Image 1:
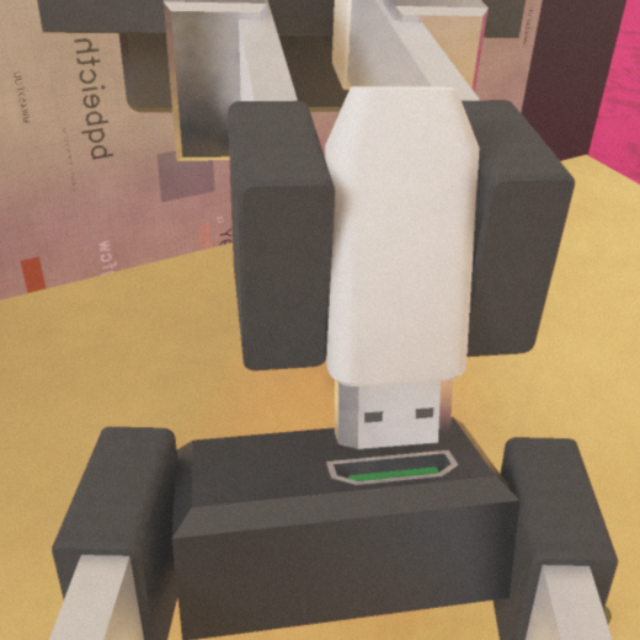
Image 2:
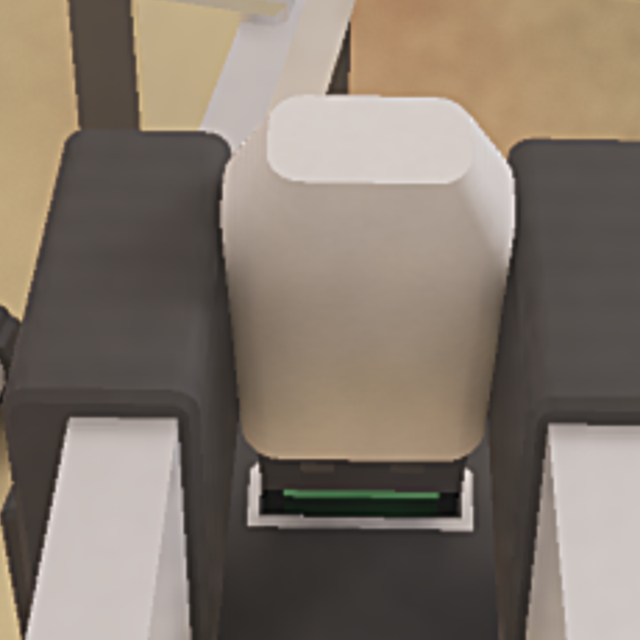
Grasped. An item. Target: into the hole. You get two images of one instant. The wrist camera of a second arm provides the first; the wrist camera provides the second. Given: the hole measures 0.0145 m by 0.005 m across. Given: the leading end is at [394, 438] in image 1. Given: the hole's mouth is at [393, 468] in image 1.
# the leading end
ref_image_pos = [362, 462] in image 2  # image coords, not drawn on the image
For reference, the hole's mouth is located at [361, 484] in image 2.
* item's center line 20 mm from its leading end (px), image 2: [365, 327]
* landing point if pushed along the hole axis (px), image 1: [393, 468]
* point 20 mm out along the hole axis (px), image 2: [367, 366]
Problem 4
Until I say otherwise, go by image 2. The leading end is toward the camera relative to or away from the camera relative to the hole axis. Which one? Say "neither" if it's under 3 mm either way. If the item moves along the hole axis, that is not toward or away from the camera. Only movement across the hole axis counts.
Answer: neither
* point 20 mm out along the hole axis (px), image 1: [394, 314]
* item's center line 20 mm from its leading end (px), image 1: [398, 281]
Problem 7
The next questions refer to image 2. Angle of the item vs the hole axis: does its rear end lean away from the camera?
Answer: yes
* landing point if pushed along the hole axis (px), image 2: [361, 483]
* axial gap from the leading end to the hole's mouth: 4.1 mm
